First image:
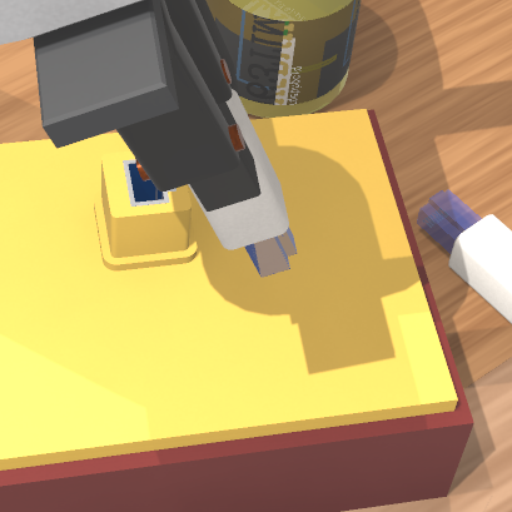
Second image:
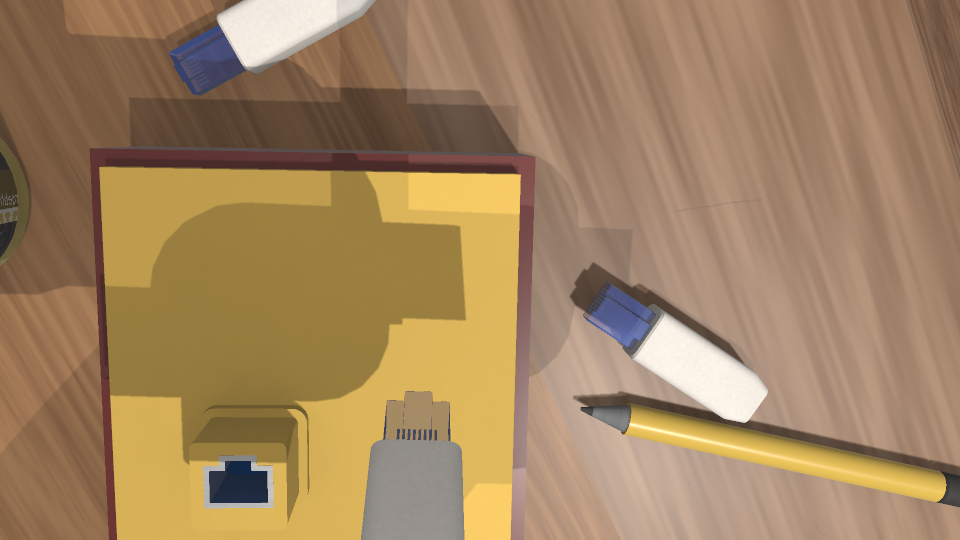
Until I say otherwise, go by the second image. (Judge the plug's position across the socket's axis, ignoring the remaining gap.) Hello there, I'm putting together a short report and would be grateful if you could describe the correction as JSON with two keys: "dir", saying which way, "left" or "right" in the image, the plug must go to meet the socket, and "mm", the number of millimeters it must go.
{"dir": "left", "mm": 28.7}
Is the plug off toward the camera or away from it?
toward
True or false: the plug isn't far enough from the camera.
True
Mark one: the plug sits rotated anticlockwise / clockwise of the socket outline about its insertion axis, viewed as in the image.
clockwise
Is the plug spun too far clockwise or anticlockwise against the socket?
clockwise
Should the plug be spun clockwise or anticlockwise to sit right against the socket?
anticlockwise
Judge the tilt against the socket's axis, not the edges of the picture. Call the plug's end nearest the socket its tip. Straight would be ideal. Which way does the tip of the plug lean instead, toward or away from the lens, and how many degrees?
Toward the lens, 20.1°
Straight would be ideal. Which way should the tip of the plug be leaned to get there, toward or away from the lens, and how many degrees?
Away from the lens, 20.1°
